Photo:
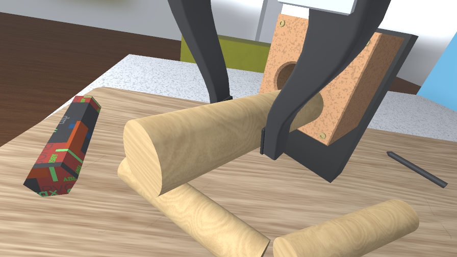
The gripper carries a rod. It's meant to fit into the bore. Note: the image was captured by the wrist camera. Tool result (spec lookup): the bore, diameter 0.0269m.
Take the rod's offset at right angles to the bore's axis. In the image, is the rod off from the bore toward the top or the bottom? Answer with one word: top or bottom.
bottom
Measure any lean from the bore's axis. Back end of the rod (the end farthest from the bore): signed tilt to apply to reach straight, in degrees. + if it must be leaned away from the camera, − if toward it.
3°
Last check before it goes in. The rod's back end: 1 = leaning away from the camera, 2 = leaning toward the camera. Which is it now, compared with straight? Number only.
2
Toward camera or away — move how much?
8.4 mm away from the camera.
